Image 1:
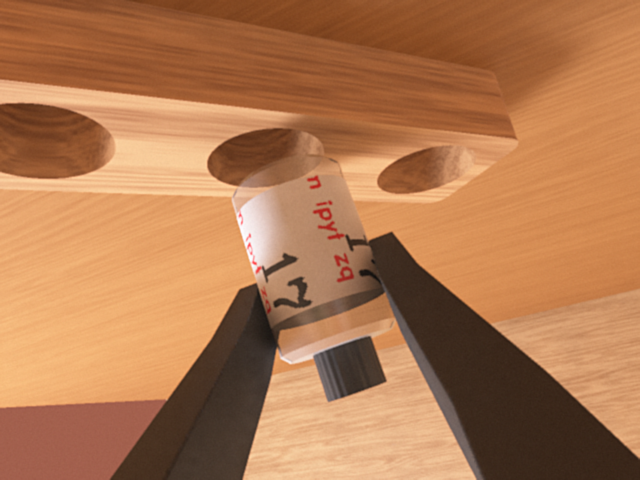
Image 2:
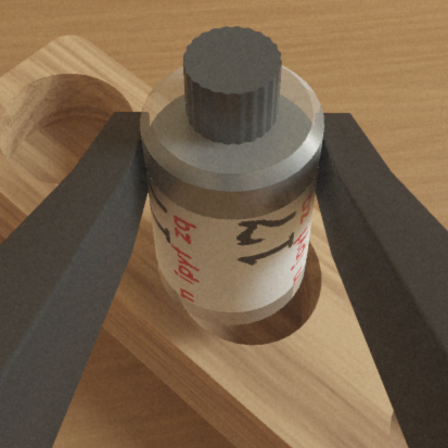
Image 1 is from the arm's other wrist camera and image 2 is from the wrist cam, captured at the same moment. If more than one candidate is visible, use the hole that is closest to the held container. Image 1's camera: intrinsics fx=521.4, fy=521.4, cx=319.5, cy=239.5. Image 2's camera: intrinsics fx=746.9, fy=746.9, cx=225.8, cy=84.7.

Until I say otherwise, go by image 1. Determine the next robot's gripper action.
Tilt the held container's back end 9° left and 4° towards the camera, pivoting on its leading end. Move the held container 4 mm left and 3 mm away from the camera. Then slide it straight in.
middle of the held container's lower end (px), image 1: [285, 179]
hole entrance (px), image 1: [266, 160]
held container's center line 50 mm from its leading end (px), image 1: [343, 350]
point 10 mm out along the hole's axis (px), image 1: [271, 191]
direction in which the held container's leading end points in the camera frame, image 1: [-0.32, -0.91, 0.25]
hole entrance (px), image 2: [248, 270]
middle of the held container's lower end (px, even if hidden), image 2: [231, 261]
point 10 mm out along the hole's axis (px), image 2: [254, 250]
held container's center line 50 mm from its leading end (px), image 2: [232, 104]
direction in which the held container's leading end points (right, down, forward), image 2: [0.00, 0.70, 0.71]
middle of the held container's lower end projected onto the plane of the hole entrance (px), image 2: [226, 277]
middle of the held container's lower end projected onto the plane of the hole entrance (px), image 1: [280, 153]
